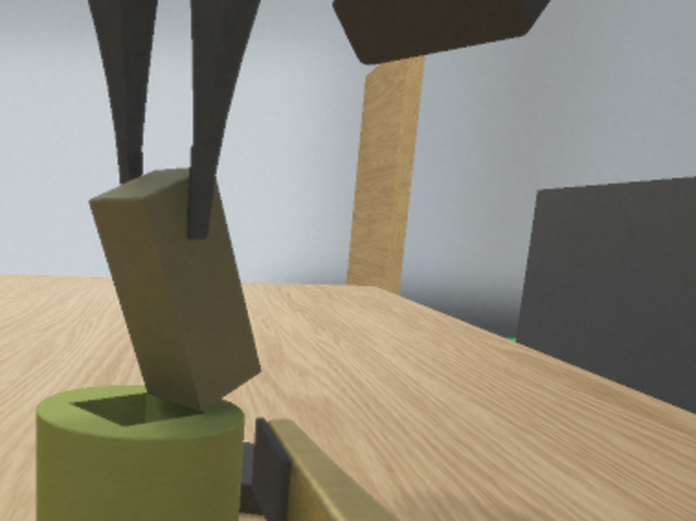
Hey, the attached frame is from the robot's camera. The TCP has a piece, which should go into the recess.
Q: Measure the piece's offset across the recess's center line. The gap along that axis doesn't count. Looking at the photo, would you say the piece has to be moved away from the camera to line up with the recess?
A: No

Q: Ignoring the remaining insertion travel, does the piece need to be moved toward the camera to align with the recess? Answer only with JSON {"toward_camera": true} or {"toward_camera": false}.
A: {"toward_camera": true}

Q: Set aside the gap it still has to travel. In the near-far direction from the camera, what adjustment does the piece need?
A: Move it nearer the camera.

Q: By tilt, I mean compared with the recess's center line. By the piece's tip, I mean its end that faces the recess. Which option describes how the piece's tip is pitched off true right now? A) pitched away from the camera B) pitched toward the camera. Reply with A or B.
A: A

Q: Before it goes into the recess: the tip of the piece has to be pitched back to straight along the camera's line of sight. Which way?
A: Toward the lens

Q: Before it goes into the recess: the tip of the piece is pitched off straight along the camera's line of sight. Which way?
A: Away from the lens

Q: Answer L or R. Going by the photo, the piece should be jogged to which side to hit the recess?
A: L

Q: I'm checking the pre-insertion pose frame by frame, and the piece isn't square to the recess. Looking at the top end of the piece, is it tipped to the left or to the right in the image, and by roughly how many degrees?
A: To the left, about 17°
